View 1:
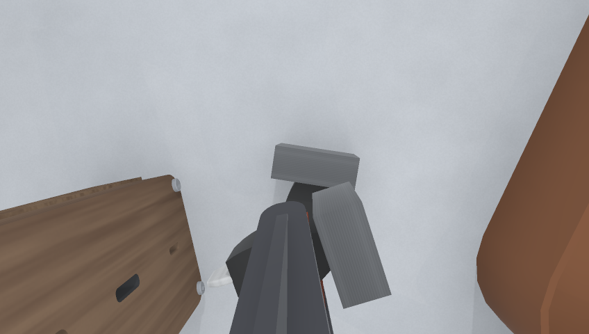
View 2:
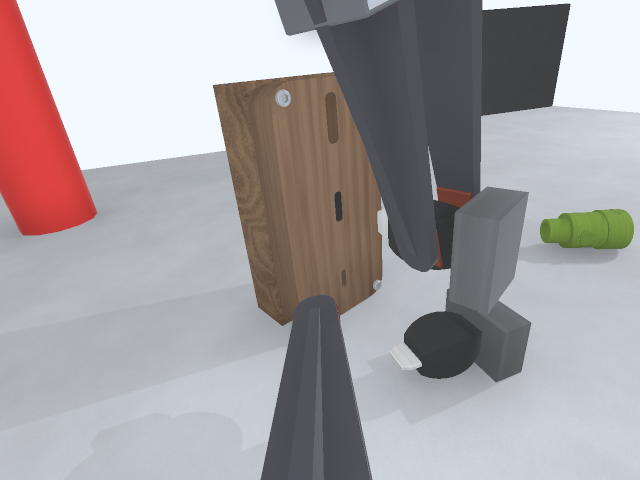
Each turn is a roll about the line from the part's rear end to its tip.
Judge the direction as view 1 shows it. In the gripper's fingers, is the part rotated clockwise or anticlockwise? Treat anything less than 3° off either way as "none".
clockwise

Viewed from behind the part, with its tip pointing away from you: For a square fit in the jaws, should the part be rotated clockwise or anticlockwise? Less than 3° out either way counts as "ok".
anticlockwise

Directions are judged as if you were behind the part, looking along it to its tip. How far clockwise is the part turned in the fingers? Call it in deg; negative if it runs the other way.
16

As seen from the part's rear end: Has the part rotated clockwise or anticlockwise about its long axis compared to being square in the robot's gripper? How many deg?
clockwise, 16°

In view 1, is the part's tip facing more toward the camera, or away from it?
away
